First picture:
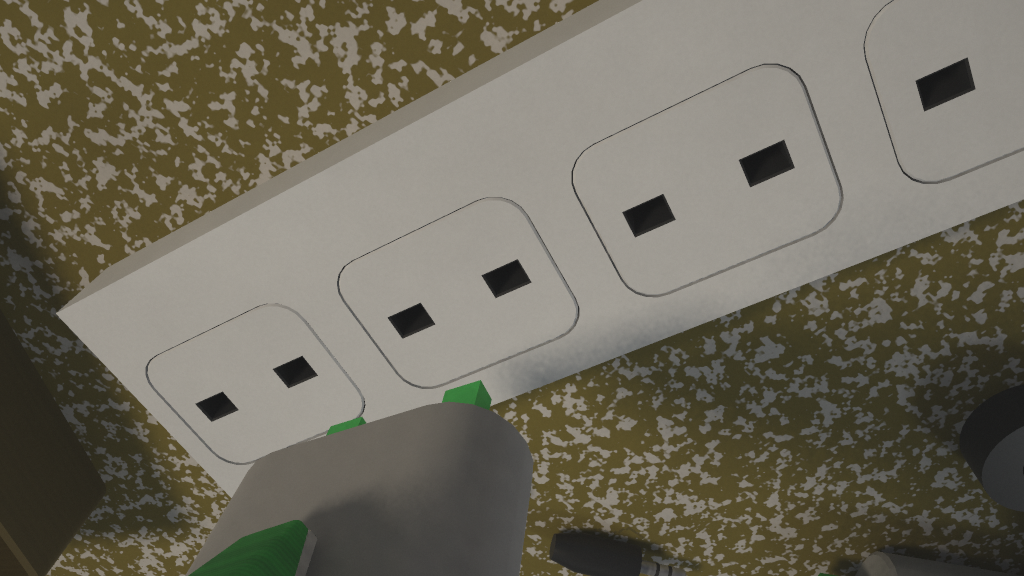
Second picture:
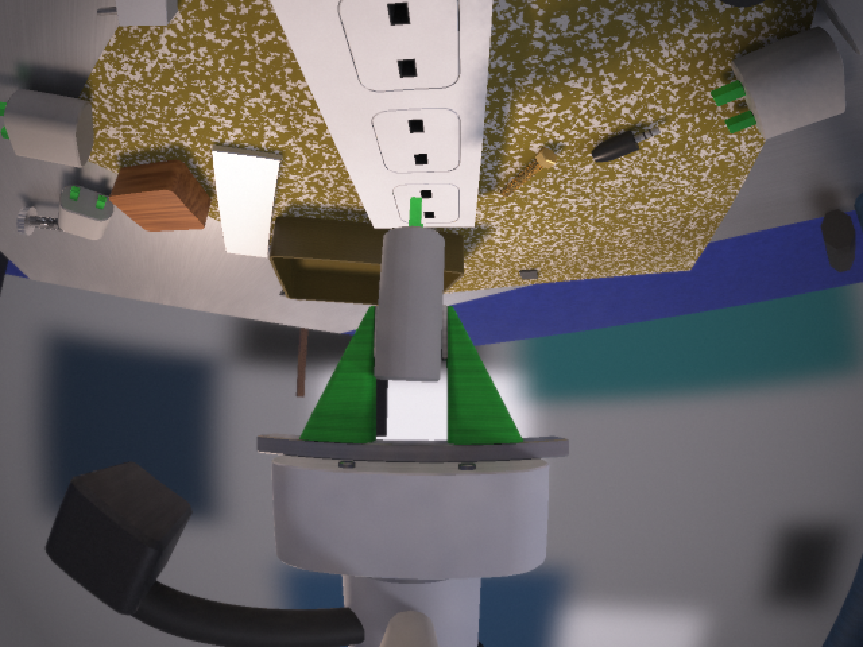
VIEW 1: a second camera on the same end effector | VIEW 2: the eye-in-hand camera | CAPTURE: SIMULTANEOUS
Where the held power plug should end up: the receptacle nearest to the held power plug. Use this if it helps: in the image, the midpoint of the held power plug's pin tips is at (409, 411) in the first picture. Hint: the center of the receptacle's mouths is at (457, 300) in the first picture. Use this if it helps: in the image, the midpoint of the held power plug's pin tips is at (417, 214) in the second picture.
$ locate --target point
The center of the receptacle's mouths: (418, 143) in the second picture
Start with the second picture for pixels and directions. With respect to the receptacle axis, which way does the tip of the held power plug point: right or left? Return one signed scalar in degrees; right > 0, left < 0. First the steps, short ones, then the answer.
Tip at (417, 214)
50 mm back along its center line: (410, 345)
If it were straight, that would be at (413, 344)
The difference has a component of 3.1 px left
At about 2.89 px/mm, that's 3.1 / 2.89 = 1.1 mm
Its tail end leans asin(1.1 / 50) = 1° that way, so its tip points right
Answer: 1

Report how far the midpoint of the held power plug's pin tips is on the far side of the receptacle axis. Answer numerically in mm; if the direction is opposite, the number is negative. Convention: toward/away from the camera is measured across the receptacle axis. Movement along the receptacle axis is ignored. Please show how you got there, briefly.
The second picture: tip at (417, 214), receptacle at (418, 143)
The first picture: tip at (409, 411), receptacle at (457, 300)
Let g be the gap along the axis, d the offset away from the second picture's camera, and s the offset to the right in the second picture
s ≈ 0.6 mm
In the second picture it looks 27.1 mm out along the axis: 0.77 g + 0.64 d = 27.1
In the first picture it looks -3.1 mm across the axis (right is positive): -0.81 d + 0.59 s = -3.1
Solving: g = 31.7 mm, d = 4.3 mm
Answer: 4.3

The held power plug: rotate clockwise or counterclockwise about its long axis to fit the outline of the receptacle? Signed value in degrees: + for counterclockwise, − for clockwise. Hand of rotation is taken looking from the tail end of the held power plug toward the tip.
4

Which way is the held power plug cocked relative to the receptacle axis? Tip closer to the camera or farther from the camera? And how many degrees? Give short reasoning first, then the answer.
If it were straight, the held power plug would be seen about 61° from end-on
It's seen about 64° from end-on
Its tail end leans 64 - 61 = 3° farther from the camera, so its tip points closer to the camera
Answer: closer, 3°

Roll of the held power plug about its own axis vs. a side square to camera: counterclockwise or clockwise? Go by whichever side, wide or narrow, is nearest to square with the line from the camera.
counterclockwise

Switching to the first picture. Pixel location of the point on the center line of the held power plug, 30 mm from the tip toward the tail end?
(354, 559)

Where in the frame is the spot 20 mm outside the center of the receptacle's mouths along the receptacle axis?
(442, 359)

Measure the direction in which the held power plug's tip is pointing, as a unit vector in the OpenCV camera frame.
[0.12, -0.49, 0.86]

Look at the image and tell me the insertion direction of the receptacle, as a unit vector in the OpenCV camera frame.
[0.07, -0.50, 0.86]

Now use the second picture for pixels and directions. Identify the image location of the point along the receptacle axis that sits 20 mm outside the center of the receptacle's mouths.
(417, 182)

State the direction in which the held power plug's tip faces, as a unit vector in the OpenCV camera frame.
[0.04, -0.99, 0.16]

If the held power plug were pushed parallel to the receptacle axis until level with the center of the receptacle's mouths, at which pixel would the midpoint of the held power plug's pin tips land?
(420, 150)

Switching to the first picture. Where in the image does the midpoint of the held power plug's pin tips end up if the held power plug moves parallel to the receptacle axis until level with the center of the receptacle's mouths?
(439, 309)

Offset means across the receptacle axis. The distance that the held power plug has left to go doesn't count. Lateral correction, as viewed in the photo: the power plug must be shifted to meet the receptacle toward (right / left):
Right
